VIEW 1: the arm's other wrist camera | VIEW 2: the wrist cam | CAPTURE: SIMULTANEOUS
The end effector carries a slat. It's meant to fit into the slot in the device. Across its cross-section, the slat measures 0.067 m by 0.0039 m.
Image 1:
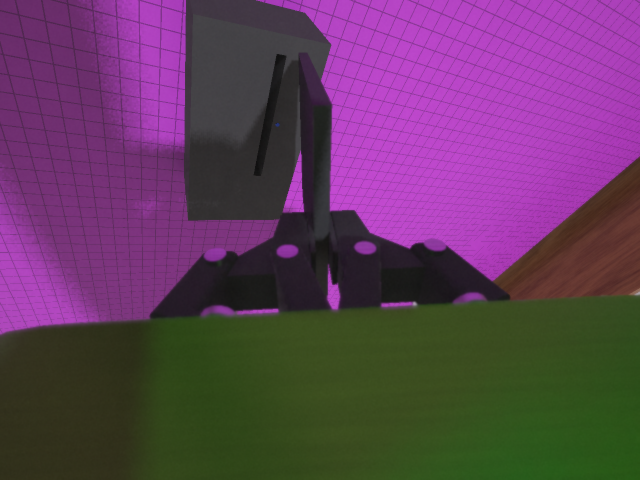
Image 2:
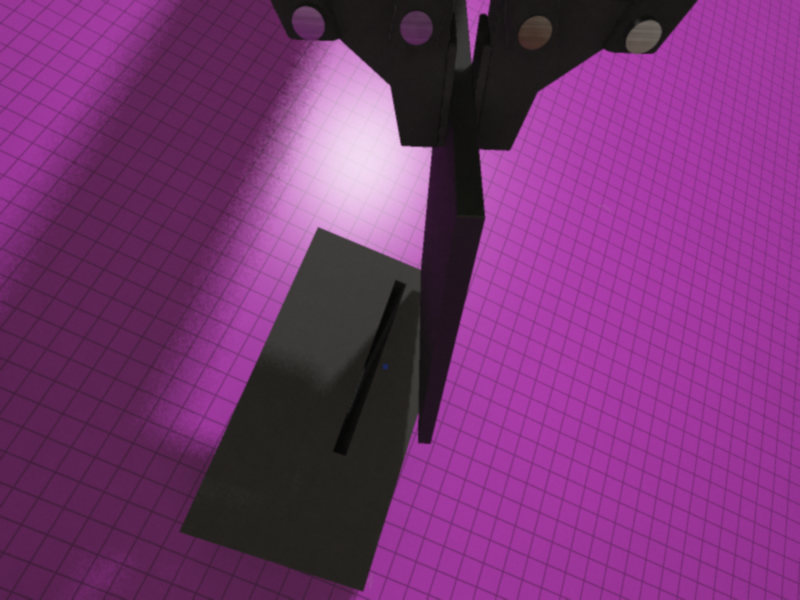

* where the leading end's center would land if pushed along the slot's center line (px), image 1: (295, 112)

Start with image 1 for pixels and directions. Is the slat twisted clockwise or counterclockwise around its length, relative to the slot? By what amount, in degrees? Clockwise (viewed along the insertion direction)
counterclockwise, 14°

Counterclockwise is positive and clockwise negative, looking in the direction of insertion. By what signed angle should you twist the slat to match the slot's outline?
-14°
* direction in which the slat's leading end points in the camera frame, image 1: [-0.06, -0.57, 0.82]
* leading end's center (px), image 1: (304, 130)
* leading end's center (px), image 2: (425, 346)

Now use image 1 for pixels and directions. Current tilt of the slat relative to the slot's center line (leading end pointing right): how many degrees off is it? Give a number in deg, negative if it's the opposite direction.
7

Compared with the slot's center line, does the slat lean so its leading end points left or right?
right

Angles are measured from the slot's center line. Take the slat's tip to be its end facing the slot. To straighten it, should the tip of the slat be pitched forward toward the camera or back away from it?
The tip should be pitched forward toward the camera.

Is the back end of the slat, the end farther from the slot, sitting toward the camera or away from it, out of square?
Toward the camera
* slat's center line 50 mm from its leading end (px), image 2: (437, 251)
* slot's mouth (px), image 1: (267, 123)
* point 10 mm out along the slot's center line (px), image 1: (272, 134)
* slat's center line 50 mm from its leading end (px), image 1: (310, 171)
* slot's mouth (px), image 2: (372, 361)
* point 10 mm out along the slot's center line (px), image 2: (377, 356)
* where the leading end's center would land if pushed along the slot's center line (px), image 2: (411, 355)
